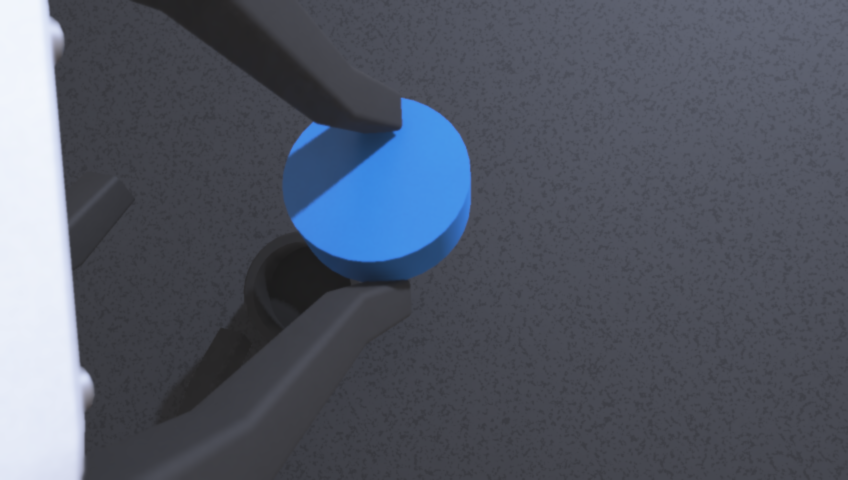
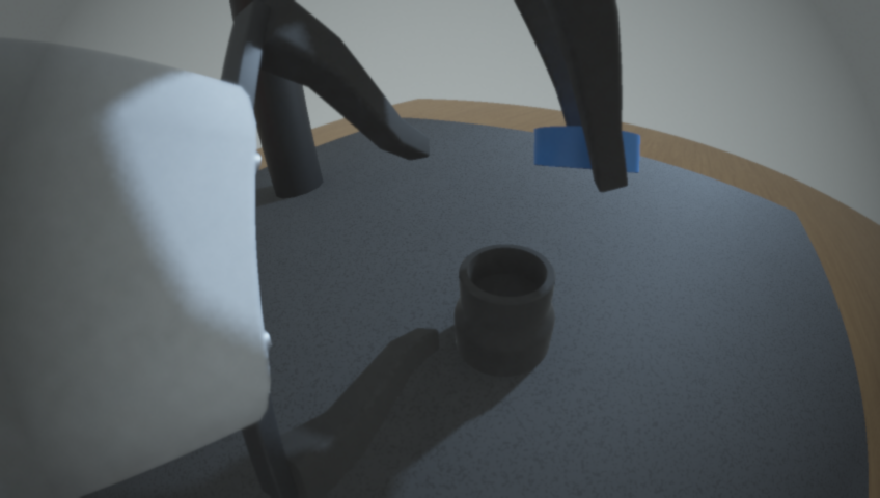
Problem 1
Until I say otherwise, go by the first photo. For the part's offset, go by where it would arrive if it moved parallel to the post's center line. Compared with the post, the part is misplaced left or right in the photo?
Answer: Right
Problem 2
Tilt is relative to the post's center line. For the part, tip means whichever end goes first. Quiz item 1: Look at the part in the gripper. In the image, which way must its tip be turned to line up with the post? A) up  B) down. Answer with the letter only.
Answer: A
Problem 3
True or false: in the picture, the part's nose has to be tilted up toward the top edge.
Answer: True
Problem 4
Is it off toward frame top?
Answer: Yes
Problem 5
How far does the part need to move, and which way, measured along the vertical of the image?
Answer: 24 mm toward the bottom
